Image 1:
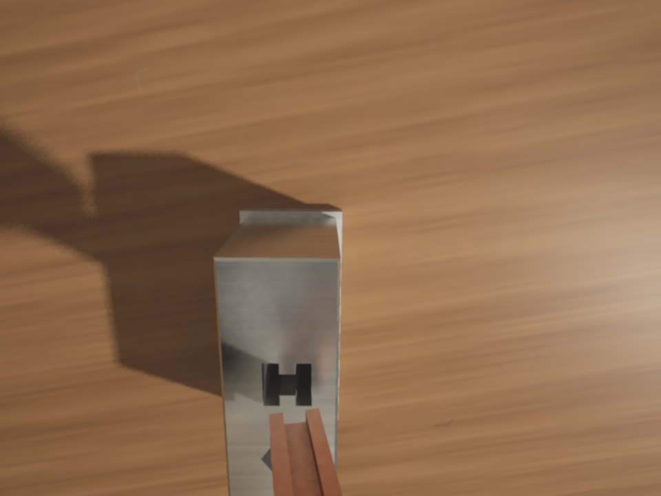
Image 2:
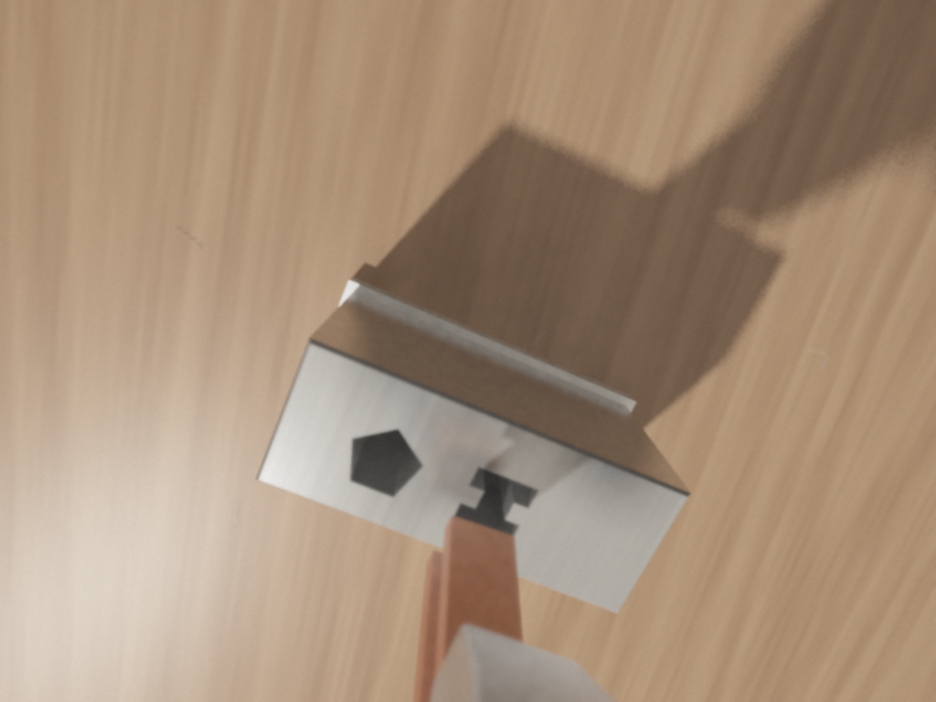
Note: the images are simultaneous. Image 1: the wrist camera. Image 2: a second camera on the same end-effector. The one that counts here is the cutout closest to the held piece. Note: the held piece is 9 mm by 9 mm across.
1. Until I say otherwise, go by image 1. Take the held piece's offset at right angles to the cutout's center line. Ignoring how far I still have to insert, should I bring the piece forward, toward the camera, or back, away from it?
I should bring it forward.
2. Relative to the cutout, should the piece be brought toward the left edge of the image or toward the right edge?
It should be brought toward the left edge.
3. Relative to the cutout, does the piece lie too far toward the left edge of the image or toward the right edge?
It lies too far toward the right edge.
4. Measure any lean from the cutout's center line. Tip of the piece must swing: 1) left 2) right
2
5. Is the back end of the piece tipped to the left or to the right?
right
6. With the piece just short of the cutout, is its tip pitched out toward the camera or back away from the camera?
Back away from the camera
